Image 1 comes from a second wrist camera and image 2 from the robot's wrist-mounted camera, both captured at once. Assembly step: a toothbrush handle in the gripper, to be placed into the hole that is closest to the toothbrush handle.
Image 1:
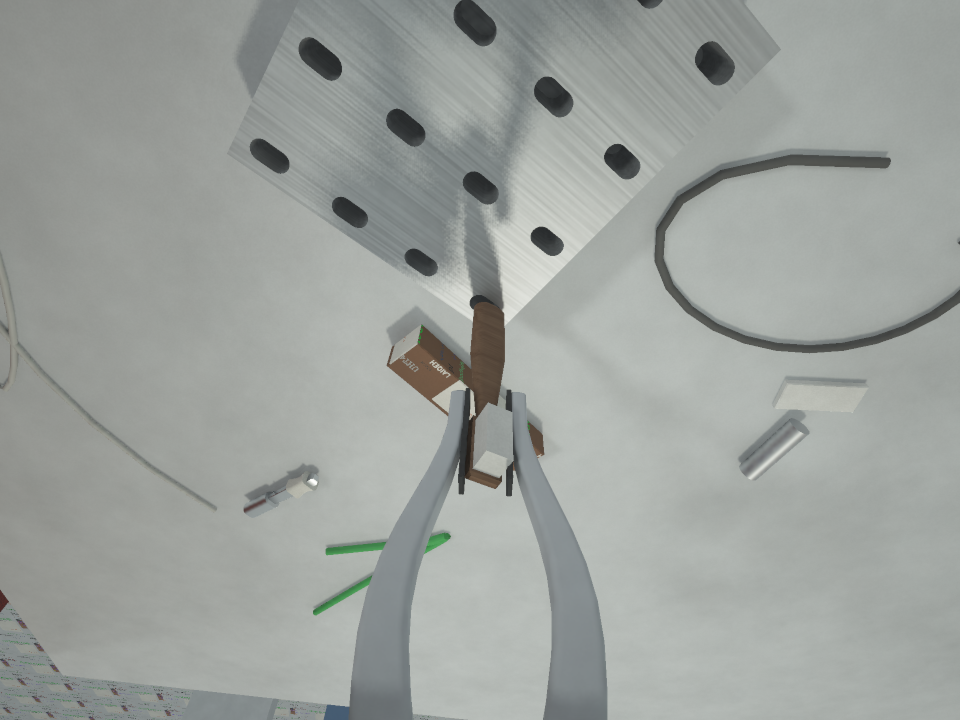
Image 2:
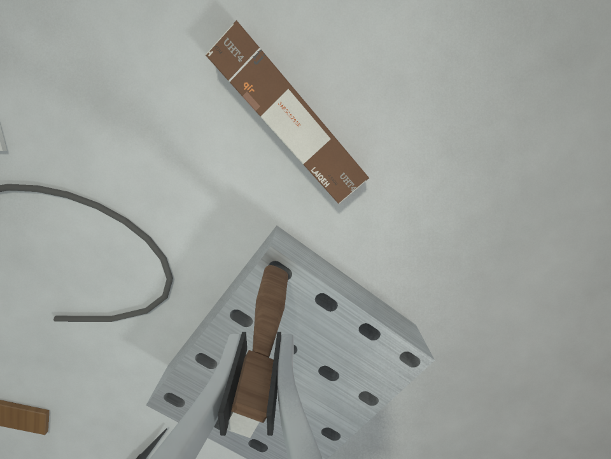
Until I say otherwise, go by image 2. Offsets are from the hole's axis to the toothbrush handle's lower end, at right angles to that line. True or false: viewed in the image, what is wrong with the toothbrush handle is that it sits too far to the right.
False

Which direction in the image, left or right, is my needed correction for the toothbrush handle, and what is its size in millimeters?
Right, 2.1 mm

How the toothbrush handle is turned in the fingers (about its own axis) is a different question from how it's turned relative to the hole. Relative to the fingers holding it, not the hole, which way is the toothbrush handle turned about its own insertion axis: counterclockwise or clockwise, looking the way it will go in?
Clockwise

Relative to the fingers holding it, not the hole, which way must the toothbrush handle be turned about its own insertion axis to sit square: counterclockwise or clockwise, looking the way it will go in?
Counterclockwise

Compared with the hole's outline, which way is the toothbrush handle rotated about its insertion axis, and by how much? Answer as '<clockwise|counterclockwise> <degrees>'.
counterclockwise 12

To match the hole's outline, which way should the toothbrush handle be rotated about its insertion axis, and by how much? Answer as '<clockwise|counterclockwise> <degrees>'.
clockwise 12

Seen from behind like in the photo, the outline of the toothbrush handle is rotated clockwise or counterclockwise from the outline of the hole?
counterclockwise
